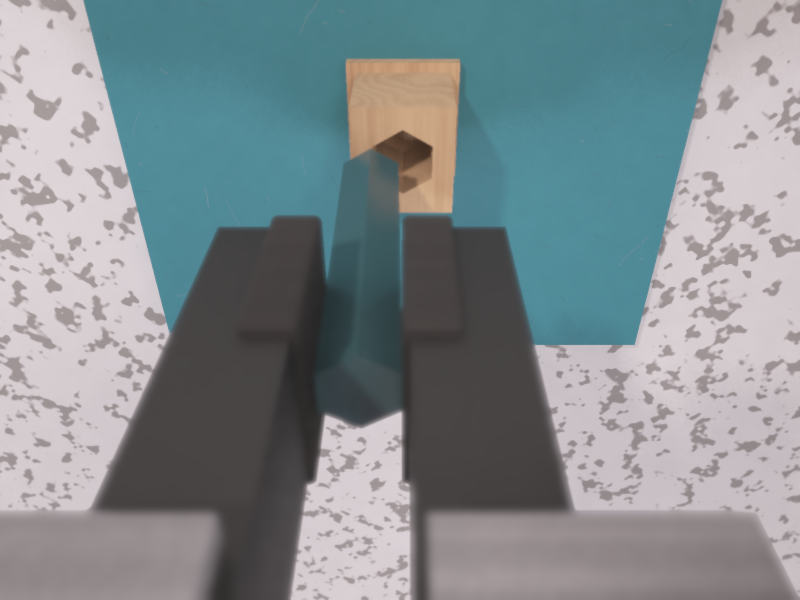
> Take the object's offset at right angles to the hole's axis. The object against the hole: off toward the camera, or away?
away
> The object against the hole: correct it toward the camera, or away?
toward the camera
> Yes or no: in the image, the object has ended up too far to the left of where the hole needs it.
Yes
